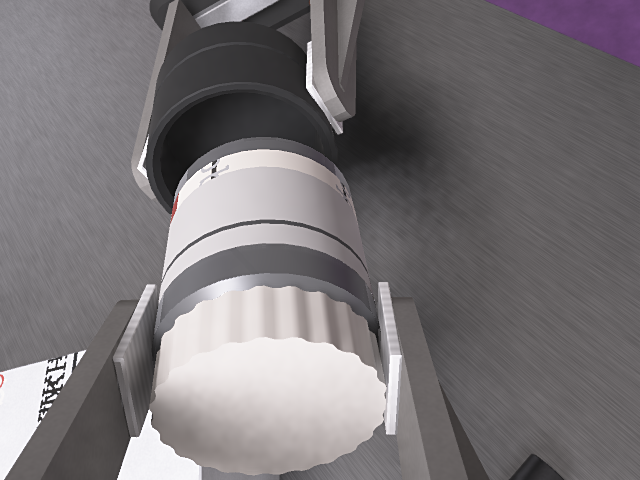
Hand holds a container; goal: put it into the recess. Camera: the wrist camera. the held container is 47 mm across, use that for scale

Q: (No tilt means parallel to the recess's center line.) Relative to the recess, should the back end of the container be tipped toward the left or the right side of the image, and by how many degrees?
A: Toward the right side, 2 degrees
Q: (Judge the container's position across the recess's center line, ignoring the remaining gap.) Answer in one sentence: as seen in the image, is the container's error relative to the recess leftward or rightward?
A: Its error is rightward.
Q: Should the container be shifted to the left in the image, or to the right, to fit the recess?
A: It should be shifted to the left.
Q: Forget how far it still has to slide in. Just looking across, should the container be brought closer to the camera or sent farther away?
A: farther away
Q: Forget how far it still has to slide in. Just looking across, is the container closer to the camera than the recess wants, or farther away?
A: closer
